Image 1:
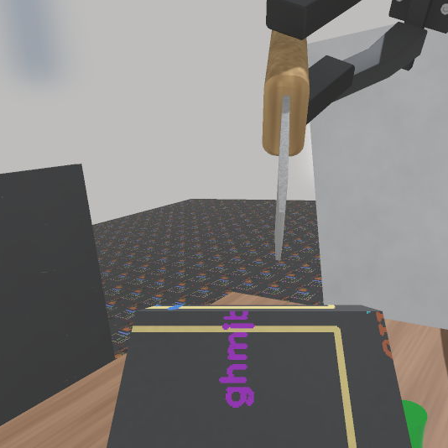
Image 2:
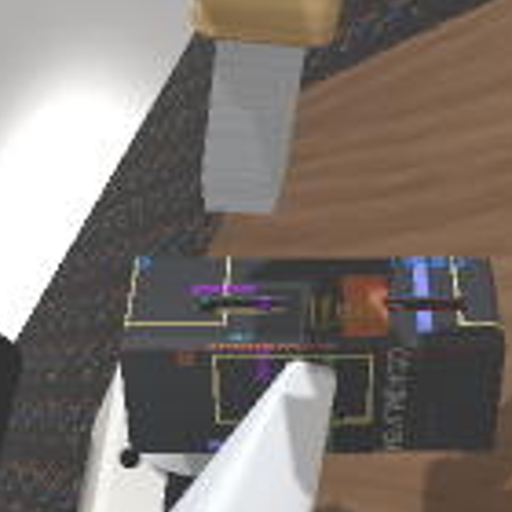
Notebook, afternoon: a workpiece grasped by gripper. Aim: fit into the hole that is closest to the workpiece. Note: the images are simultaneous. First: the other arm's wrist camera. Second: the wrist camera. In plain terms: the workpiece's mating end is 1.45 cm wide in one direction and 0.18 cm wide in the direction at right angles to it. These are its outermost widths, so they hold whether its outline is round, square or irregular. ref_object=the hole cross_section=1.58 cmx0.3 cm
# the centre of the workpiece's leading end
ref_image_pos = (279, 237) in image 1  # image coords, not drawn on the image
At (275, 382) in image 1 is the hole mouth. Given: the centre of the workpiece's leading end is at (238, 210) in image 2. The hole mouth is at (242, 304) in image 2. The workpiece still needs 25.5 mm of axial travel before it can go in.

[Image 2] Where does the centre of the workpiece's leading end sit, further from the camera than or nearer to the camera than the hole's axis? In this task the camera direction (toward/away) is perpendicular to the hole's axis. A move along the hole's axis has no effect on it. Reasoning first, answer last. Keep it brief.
Image 2: tip at (238, 210), hole at (242, 304)
Image 1: tip at (279, 237), hole at (275, 382)
Let g be the gap along the axis, d the offset away from image 2's camera, and s the offset to the right in image 2
s ≈ -0.2 mm
In image 2 it looks 16.5 mm out along the axis: 0.69 g + 0.72 d = 16.5
In image 1 it looks 1.5 mm across the axis (right is positive): -0.99 d - 0.12 s = 1.5
Solving: g = 25.5 mm, d = -1.5 mm
So: Nearer
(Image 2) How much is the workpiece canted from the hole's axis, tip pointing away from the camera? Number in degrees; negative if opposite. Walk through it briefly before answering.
If it were straight, the workpiece would be seen about 48° from end-on
It's seen about 44° from end-on
Its rear end leans 48 - 44 = 4° nearer to the camera, so its tip points further from the camera
So: 4
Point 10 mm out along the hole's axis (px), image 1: (273, 316)
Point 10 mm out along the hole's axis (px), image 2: (241, 266)
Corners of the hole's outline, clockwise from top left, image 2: (202, 298), (283, 298), (283, 309), (201, 310)
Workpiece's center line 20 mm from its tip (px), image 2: (249, 129)
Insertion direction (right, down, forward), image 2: [-0.01, 0.86, 0.51]
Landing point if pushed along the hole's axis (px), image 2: (242, 309)
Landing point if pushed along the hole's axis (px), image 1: (285, 382)
